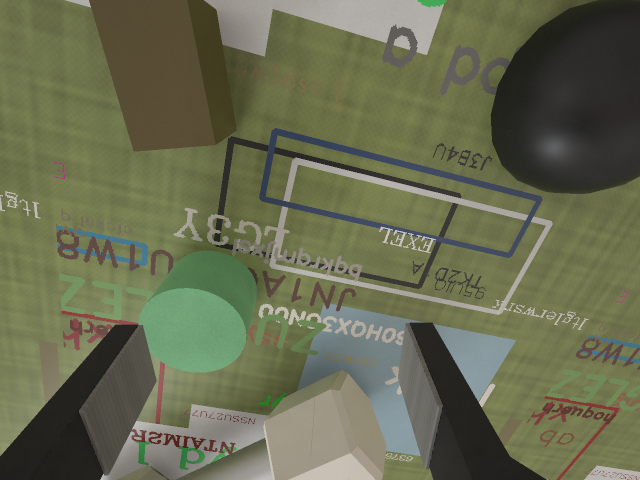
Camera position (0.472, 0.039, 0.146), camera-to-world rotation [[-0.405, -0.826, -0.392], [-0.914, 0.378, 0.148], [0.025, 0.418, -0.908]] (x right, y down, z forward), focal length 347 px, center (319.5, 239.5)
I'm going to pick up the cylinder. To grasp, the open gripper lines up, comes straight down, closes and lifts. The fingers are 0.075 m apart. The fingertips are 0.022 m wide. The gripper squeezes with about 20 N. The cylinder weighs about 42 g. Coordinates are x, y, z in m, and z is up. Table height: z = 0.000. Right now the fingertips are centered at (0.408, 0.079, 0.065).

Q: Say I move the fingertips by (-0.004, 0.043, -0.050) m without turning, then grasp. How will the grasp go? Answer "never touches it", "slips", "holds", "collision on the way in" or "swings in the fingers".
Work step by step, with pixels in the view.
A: Open fingertips: (121, 311) and (288, 310)
Their height above the table: 0.015 m
Way in: clear.
The fingers overlap it by 0.017 m from their tips.
Width at the pads: 0.042 m
Once gripped, the pads press on it head-on.
Weight: about 42 g
Center of mass: (203, 309), 0.002 m horizontally from the middle of where it's gripped
The pads can hold that.
Answer: holds
